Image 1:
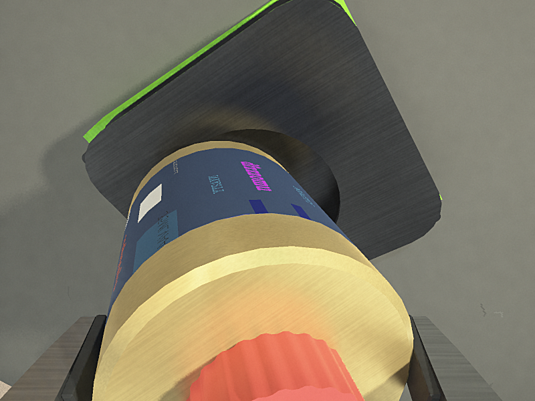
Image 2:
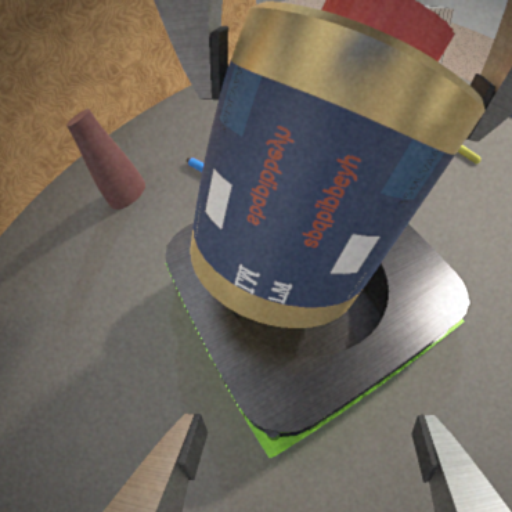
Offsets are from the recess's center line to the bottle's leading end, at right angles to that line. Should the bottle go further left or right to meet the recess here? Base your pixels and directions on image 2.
right
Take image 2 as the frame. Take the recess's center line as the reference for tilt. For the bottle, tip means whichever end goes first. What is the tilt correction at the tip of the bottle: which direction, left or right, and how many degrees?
Right, 15°
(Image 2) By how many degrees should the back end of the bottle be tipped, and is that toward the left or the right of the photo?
15°, toward the left.
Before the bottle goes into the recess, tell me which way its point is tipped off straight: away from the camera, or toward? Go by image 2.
Toward
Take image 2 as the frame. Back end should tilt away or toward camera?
toward
